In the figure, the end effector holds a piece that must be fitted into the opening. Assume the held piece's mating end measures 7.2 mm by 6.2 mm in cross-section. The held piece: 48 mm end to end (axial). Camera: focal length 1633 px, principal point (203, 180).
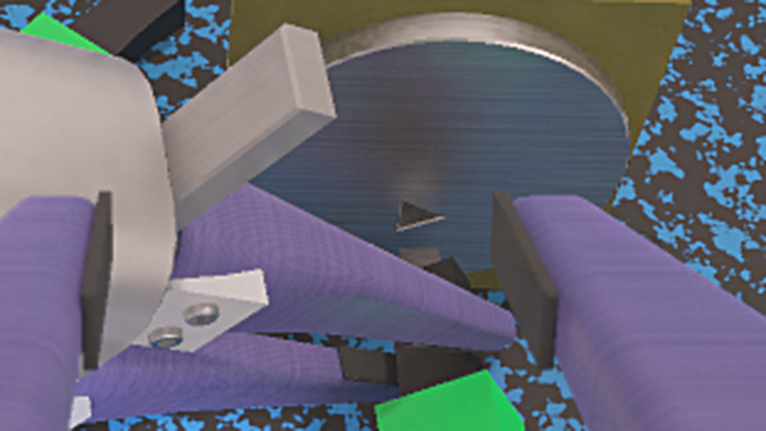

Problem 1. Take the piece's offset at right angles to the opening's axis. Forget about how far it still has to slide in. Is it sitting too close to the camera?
No
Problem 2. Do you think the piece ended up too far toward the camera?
No
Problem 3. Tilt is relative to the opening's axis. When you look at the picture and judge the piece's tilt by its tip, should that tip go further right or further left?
The tip should go further right.
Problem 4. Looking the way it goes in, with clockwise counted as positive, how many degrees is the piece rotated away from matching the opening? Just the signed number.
-29
